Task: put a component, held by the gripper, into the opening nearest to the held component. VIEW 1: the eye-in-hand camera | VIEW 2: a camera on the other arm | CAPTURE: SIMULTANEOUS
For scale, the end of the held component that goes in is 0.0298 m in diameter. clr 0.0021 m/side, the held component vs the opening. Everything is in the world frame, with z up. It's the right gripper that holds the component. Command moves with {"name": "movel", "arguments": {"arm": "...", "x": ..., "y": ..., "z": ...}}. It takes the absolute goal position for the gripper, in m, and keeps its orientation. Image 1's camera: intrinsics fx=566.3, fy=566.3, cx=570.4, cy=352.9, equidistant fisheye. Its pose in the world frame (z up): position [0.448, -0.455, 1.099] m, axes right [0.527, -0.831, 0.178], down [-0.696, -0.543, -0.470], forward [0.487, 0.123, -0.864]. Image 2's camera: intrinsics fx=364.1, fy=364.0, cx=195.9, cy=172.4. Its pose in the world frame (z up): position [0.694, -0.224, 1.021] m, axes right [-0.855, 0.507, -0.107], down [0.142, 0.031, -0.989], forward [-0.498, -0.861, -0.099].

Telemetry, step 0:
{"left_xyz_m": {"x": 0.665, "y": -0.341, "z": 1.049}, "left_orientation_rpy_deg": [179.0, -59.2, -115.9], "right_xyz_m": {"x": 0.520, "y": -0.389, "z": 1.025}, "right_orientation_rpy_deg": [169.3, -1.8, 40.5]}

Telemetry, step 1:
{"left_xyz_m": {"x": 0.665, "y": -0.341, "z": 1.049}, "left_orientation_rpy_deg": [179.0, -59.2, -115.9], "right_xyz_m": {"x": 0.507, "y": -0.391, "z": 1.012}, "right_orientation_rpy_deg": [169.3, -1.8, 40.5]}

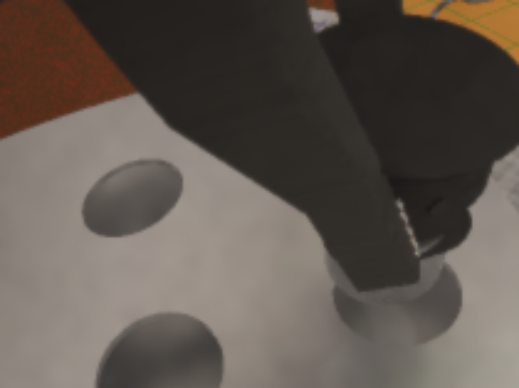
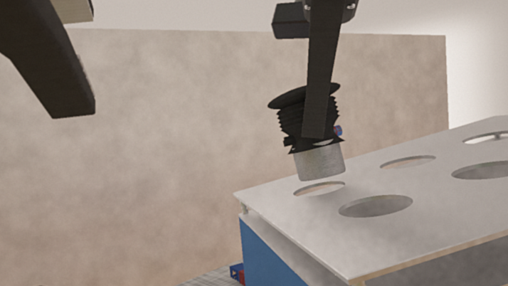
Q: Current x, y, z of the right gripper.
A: {"x": 0.507, "y": -0.391, "z": 1.012}
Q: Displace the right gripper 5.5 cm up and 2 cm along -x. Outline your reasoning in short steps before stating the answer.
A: Now at {"x": 0.507, "y": -0.391, "z": 1.012}
Move by {"x": -0.020, "y": 0.000, "z": 0.055}
x: 0.507 - 0.020 = 0.487
y: -0.391 + 0.000 = -0.391
z: 1.012 + 0.055 = 1.067
=> {"name": "movel", "arguments": {"arm": "right", "x": 0.487, "y": -0.391, "z": 1.067}}
